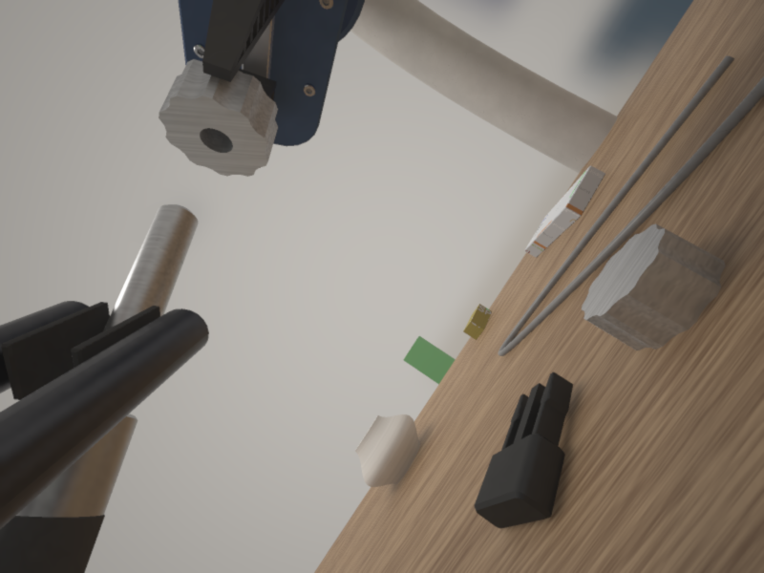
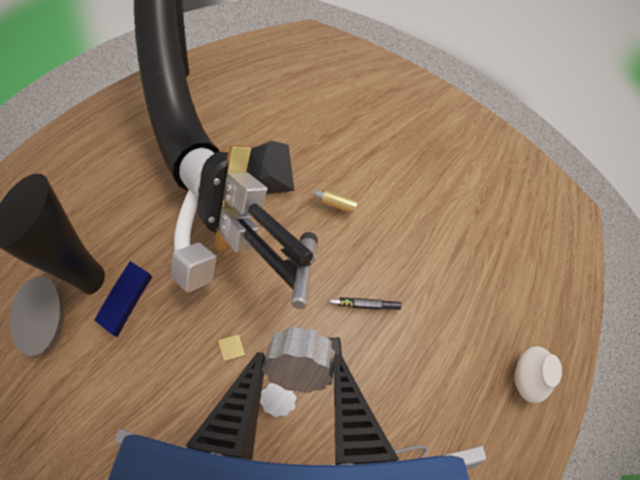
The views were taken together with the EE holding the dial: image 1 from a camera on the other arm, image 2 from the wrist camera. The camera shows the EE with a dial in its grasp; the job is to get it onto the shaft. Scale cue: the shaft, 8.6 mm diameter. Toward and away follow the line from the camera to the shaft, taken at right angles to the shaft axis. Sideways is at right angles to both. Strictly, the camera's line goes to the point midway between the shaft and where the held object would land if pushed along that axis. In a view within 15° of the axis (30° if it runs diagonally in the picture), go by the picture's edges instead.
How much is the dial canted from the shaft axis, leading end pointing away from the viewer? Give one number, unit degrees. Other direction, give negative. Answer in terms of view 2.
-0.5

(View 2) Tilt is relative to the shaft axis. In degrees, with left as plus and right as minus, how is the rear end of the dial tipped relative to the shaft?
+3.1°

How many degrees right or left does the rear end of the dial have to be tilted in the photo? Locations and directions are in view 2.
3.1° right.
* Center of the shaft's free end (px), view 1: (180, 212)
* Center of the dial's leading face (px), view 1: (216, 141)
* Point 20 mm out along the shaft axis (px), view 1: (204, 153)
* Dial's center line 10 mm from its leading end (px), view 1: (225, 116)
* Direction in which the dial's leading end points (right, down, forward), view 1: [-0.07, 0.90, -0.43]
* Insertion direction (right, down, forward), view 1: [-0.06, 0.88, -0.47]
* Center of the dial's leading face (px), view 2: (301, 349)
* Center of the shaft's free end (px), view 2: (298, 305)
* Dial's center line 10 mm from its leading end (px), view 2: (298, 367)
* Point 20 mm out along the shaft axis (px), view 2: (294, 333)
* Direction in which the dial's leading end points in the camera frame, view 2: [0.07, -0.46, 0.88]
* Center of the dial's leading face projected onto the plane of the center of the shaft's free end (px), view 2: (306, 305)
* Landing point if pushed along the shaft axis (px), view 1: (183, 223)

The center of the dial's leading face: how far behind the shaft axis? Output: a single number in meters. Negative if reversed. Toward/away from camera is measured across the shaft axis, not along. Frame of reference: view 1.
0.0039

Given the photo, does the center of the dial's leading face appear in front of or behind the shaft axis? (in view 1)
Behind
